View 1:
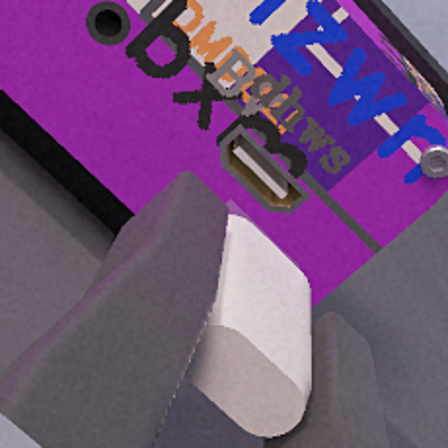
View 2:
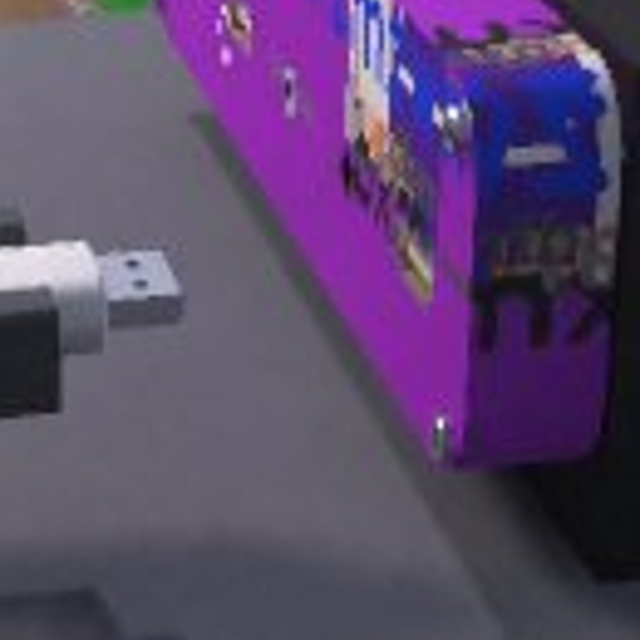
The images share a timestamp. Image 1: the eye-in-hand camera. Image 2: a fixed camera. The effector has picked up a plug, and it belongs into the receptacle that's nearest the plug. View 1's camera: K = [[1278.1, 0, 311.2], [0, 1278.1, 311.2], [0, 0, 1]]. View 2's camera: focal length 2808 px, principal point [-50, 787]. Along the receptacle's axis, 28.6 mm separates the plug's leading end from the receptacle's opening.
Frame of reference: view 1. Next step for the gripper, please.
It's lined up and straight, so slide it straight in.
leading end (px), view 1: [254, 242]
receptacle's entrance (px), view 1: [260, 174]
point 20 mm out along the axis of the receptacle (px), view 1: [256, 220]
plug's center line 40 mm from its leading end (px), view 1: [242, 379]
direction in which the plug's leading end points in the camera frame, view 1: [-0.01, -0.43, 0.90]
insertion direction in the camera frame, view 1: [-0.01, -0.43, 0.90]
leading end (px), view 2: [173, 289]
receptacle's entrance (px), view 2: [414, 266]
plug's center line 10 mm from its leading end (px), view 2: [88, 297]
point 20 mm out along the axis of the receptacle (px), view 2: [246, 282]
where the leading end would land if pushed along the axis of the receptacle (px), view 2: [414, 266]
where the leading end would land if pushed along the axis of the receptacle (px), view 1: [259, 174]
